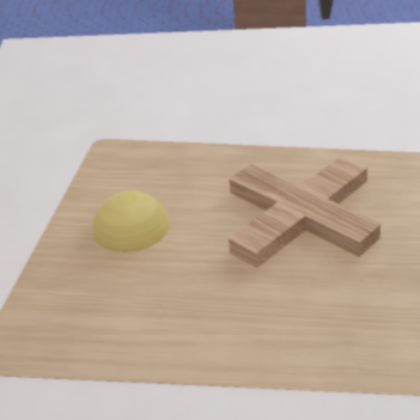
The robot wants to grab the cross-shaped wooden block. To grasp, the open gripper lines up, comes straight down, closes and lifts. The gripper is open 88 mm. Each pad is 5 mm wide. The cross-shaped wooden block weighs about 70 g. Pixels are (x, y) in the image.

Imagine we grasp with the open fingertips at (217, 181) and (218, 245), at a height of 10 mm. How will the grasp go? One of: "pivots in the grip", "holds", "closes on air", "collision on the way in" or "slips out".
closes on air
